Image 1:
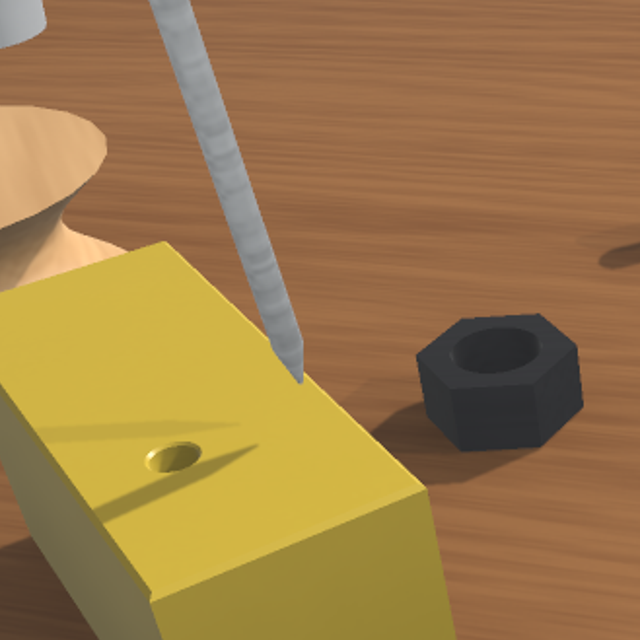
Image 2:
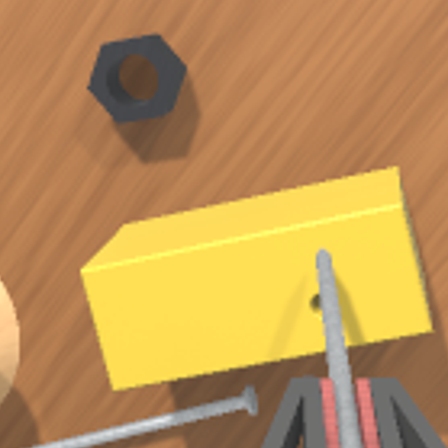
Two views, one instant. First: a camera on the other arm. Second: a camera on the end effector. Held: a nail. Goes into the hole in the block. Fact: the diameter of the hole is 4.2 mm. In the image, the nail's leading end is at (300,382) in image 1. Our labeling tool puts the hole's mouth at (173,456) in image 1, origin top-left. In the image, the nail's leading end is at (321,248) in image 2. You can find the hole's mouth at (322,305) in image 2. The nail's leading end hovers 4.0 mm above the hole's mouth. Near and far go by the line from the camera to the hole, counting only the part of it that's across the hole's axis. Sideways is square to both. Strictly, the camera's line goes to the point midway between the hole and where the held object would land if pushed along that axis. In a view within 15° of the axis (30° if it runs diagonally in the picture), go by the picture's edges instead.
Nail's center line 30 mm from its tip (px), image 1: (183,40)
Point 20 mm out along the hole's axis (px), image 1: (102,232)
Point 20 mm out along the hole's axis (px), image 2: (314,359)
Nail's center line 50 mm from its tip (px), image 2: (349,441)
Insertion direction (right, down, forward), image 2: [0.10, -0.10, 0.99]
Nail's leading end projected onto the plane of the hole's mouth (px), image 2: (323,240)
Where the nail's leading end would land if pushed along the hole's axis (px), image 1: (310,423)
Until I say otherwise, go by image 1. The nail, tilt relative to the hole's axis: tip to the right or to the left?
Right
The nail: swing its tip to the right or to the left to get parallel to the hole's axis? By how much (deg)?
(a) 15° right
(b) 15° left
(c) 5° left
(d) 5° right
c
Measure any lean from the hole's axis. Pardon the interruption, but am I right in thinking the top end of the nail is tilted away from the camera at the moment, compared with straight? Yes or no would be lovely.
No
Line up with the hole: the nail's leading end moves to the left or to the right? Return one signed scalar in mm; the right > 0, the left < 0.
-11.5
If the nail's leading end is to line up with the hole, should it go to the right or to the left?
Left
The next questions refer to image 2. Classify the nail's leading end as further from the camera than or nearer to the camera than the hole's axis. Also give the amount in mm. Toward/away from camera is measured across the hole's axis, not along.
Nearer, 11.4 mm
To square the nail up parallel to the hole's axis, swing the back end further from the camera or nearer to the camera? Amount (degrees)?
Nearer, 4°
